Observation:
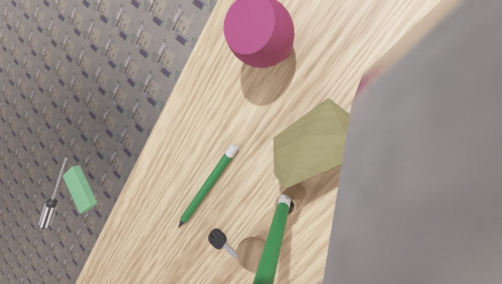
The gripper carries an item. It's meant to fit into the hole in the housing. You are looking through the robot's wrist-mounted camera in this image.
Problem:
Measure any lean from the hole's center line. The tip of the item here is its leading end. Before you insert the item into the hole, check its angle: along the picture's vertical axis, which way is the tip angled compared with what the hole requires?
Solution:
Up
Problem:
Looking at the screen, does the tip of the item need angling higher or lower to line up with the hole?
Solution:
Lower
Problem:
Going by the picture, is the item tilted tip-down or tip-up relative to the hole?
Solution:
tip-up
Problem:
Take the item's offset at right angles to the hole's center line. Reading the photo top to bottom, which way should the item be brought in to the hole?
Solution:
Toward the bottom
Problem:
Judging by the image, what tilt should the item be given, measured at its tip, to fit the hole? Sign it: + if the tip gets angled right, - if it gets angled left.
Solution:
10°
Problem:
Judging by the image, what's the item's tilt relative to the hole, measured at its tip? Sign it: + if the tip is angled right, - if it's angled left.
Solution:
-10°
